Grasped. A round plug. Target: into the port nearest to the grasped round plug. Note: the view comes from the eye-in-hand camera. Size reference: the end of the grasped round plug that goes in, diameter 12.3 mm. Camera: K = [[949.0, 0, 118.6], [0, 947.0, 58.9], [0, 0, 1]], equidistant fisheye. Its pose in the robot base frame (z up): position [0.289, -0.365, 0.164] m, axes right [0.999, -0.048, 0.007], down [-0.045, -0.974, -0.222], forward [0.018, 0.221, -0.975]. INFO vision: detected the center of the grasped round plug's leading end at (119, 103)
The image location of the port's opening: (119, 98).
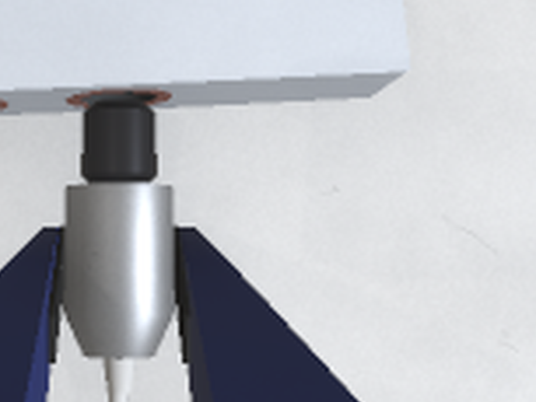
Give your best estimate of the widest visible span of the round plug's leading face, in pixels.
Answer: 52 px
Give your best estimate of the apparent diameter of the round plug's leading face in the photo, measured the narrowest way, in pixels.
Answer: 9 px
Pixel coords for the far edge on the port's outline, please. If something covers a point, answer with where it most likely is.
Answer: (119, 105)
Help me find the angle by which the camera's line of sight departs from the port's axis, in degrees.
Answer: 80°
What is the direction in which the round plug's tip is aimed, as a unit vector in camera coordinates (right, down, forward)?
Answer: [0.00, -0.98, 0.22]
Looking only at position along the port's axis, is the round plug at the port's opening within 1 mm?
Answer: yes
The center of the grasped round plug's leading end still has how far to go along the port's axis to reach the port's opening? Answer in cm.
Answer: 0.04 cm
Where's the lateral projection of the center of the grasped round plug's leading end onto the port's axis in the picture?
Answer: (119, 101)
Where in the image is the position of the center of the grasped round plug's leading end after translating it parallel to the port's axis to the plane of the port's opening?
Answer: (119, 101)
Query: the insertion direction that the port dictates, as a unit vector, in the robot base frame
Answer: [0.00, 1.00, 0.00]
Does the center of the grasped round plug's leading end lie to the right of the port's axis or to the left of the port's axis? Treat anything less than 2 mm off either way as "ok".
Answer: ok
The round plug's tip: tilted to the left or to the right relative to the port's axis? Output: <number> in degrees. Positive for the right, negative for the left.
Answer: 3
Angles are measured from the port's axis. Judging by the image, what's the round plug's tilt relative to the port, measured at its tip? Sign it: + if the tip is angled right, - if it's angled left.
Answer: 3°
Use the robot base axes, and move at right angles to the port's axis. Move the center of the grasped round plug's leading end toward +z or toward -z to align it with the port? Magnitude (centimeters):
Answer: Can't tell exactly from this view: somewhere between 0.30 cm -z and 1.00 cm +z. I'd look again from closer, or from another side.
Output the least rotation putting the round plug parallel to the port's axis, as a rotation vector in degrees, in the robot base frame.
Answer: [0, 0, 3]
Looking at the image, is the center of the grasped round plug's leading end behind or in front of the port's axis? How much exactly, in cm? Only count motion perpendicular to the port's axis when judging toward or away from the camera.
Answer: Can't tell exactly from this view: somewhere between 0.10 cm in front and 1.30 cm behind. A closer look or another angle would help.
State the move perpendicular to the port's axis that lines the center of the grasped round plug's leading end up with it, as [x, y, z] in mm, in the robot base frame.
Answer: [0.0, 0.0, 2.4]
